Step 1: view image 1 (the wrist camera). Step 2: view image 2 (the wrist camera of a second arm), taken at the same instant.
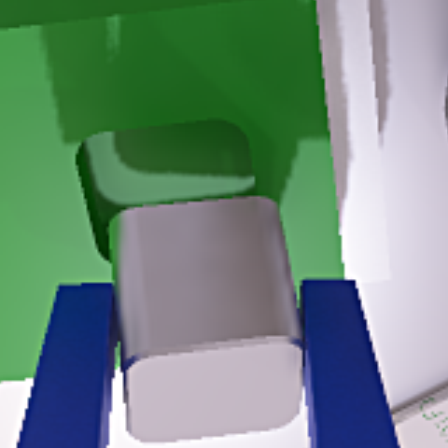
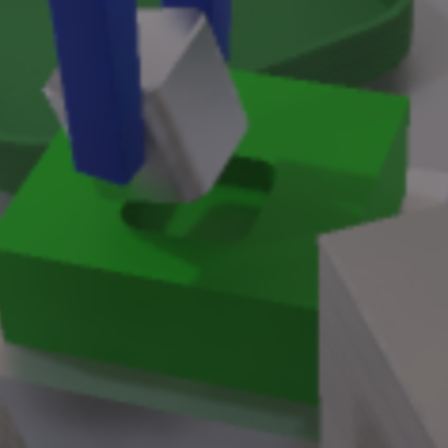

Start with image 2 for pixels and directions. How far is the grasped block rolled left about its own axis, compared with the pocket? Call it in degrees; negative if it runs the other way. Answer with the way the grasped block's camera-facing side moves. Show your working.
Across its leading end, its midline runs from (123, 158) to (227, 160)
Matched to the pocket, that would run from (119, 163) to (230, 155)
So it's rolled about 7° left
So: 7
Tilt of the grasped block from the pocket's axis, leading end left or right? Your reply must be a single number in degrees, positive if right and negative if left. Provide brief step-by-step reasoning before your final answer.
Leading end at (174, 159)
10 mm back along its center line: (151, 110)
If it were straight, that would be at (169, 108)
The difference has a component of 17.4 px left
At about 6.28 px/mm, that's 17.4 / 6.28 = 2.8 mm
Its back end leans asin(2.8 / 10) = 16° that way, so its leading end points right
So: 16
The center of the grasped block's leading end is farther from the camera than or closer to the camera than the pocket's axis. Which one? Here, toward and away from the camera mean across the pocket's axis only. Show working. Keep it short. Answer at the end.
Image 2: leading end at (174, 159), pocket at (199, 193)
Image 1: leading end at (194, 249), pocket at (170, 196)
Let g be the gap along the axis, d the offset away from image 2's camera, and s the offset to the right in image 2
s ≈ -3.7 mm
In image 2 it looks 5.8 mm out along the axis: 0.78 g + 0.62 d + 0.01 s = 5.8
In image 1 it looks 3.3 mm across the axis (right is positive): -0.84 d - 0.54 s = 3.3
Solving: g = 8.7 mm, d = -1.5 mm
So: Closer
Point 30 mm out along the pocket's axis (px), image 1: (167, 348)
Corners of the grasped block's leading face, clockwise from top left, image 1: (111, 208), (276, 193), (270, 287), (119, 302)
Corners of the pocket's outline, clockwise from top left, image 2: (159, 142), (283, 163), (242, 248), (111, 224)
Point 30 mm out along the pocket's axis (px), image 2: (186, 39)
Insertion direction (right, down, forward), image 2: [0.03, 0.70, 0.72]
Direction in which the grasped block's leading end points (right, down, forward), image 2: [0.31, 0.67, 0.68]
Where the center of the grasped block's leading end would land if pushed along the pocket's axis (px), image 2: (178, 200)
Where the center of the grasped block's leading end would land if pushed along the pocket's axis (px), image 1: (194, 210)
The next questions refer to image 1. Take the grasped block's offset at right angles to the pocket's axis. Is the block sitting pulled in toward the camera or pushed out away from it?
Pushed out away from the camera, 2.3 mm.
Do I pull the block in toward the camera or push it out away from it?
Pull it in toward the camera, 2.3 mm.
